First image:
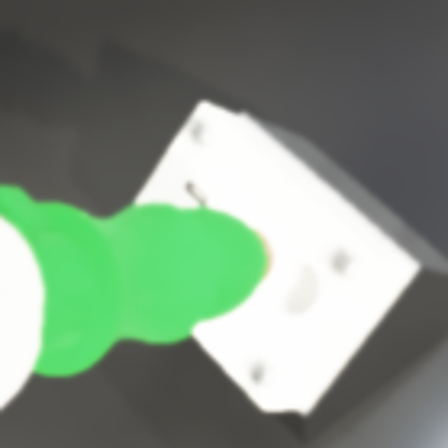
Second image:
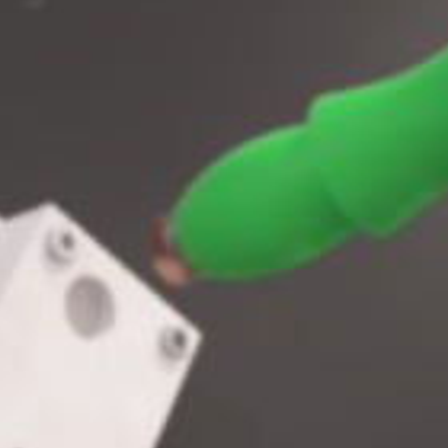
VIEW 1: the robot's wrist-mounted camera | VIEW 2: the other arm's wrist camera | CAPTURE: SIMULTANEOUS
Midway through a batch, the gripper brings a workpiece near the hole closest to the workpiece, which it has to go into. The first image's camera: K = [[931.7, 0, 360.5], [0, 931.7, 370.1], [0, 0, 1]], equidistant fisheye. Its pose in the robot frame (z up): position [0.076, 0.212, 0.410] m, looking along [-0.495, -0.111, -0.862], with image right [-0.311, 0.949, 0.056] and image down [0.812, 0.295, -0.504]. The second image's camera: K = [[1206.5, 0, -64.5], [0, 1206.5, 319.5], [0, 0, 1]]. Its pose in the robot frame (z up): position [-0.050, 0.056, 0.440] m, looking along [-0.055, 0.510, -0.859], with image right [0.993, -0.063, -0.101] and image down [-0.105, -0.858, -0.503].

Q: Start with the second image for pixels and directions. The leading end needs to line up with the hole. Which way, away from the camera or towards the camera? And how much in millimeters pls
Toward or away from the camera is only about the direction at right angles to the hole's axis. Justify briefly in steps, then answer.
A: The second image: leading end at (170, 252), hole at (90, 308)
The first image: leading end at (247, 257), hole at (295, 288)
Let g be the gap along the axis, d the offset away from the second image's camera, and s the offset downward in the second image
s ≈ -5.7 mm
In the second image it looks 15.1 mm out along the axis: 0.64 g + 0.77 d + 0.02 s = 15.1
In the first image it looks -4.4 mm across the axis (down is positive): 0.95 d + 0.31 s = -4.4
Solving: g = 27.1 mm, d = -2.8 mm
So: Away, 2.8 mm

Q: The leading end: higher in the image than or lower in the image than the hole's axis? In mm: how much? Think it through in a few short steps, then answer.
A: Leading end at (170, 252), hole at (90, 308)
Gap along the axis ≈ 26.8 mm
Pushed straight in, it lands at (71, 281)
Its miss has a component of 31.0 px up in the image
Scale that way ≈ 5.39 px/mm
Offset = 31.0 / 5.39 = 5.8 mm
So: Higher, 5.8 mm

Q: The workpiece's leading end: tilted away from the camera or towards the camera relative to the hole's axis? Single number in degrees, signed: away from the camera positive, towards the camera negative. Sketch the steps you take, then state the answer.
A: Leading end at (170, 252)
30 mm back along its center line: (325, 178)
If it were straight, that would be at (311, 210)
The difference has a component of 26.8 px away from the camera
At about 4.49 px/mm, that's 26.8 / 4.49 = 6.0 mm
Its back end leans asin(6.0 / 30) = 12° that way, so its leading end points towards the camera
So: -12

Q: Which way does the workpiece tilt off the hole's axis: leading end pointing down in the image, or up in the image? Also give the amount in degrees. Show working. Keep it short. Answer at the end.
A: Leading end at (170, 252)
30 mm back along its center line: (325, 178)
If it were straight, that would be at (311, 210)
The difference has a component of 27.2 px up in the image
At about 6.8 px/mm, that's 27.2 / 6.8 = 4.0 mm
Its back end leans asin(4.0 / 30) = 8° that way, so its leading end points down in the image
So: Down, 8°
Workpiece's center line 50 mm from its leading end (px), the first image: (103, 280)
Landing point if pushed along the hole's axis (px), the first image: (316, 270)
